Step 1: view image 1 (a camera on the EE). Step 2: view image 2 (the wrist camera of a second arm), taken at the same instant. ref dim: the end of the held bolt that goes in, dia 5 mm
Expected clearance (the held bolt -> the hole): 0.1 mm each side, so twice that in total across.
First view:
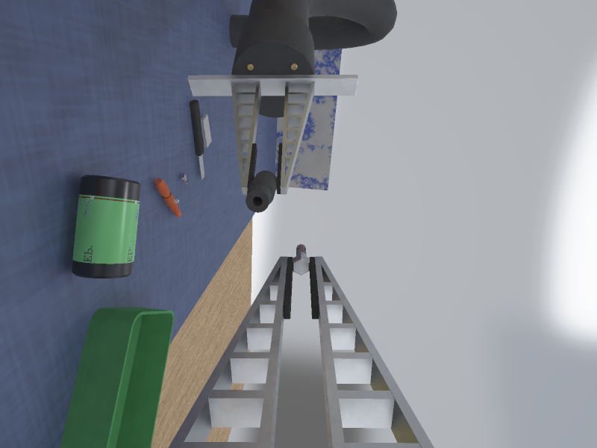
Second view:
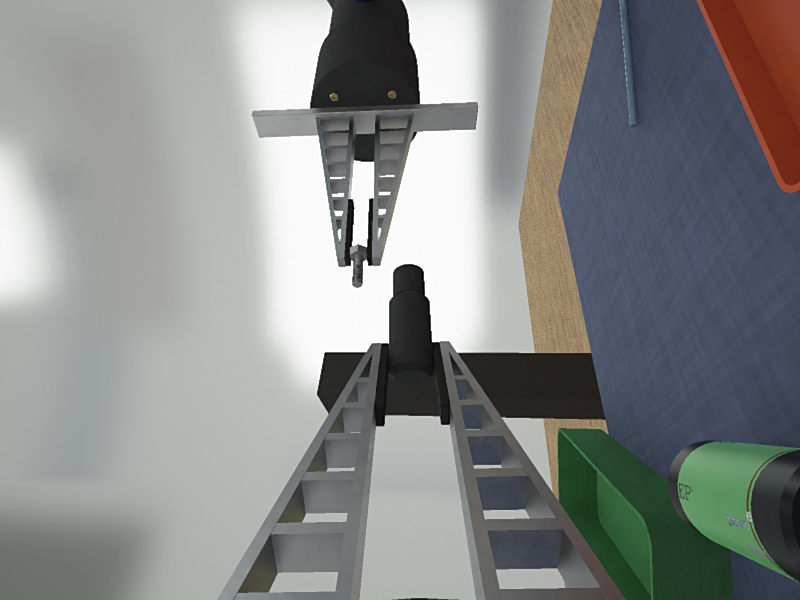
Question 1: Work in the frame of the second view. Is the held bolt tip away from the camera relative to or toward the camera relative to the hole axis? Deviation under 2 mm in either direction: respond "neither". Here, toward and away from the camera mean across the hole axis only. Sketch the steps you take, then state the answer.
The second view: leading end at (357, 284), hole at (408, 273)
The first view: leading end at (301, 248), hole at (257, 201)
Let g be the gap along the axis, d the offset away from the second view's camera, and s the offset to the right in the second view
s ≈ -21.2 mm
In the second view it looks -4.2 mm out along the axis: 0.77 g - 0.63 d - 0.05 s = -4.2
In the first view it looks 13.0 mm out along the axis: 0.32 g + 0.83 d + 0.47 s = 13.0
Solving: g = 12.0 mm, d = 23.0 mm
=> away
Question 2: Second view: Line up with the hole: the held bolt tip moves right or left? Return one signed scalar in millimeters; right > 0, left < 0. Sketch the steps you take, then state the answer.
Leading end at (357, 284), hole at (408, 273)
Gap along the axis ≈ 12.0 mm
Pushed straight in, it lands at (356, 307)
Its miss has a component of 51.8 px left
Scale that way ≈ 2.45 px/mm
Offset = 51.8 / 2.45 = 21.1 mm
=> 21.1
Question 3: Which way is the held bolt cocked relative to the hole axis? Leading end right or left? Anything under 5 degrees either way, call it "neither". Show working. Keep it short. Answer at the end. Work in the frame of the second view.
Leading end at (357, 284)
20 mm back along its center line: (358, 250)
If it were straight, that would be at (359, 251)
The difference has a component of 0.2 px left
At about 2.13 px/mm, that's 0.2 / 2.13 = 0.1 mm
Its tail end leans asin(0.1 / 20) = 0° that way
=> neither
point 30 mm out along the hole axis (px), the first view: (248, 221)
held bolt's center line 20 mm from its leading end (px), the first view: (301, 266)
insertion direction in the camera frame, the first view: [0.01, -0.35, 0.94]
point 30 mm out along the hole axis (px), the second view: (406, 219)
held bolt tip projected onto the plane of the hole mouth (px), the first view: (301, 239)
